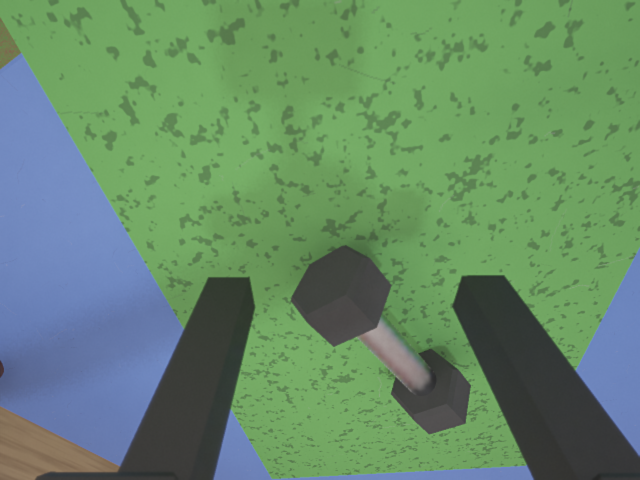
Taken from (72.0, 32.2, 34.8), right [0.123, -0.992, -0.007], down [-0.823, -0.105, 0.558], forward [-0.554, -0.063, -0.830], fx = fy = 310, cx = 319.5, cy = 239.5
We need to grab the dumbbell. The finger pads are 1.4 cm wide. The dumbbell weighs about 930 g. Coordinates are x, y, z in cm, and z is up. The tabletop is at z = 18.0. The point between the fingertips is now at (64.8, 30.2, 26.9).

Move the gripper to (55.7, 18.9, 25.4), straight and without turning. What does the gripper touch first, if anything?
Nothing

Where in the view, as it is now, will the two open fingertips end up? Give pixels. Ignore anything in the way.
(456, 408) and (579, 407)

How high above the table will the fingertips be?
7.4 cm

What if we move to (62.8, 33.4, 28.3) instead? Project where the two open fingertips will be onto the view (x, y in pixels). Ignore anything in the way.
(149, 353) and (354, 352)

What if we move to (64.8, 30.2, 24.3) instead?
(265, 245) and (432, 244)
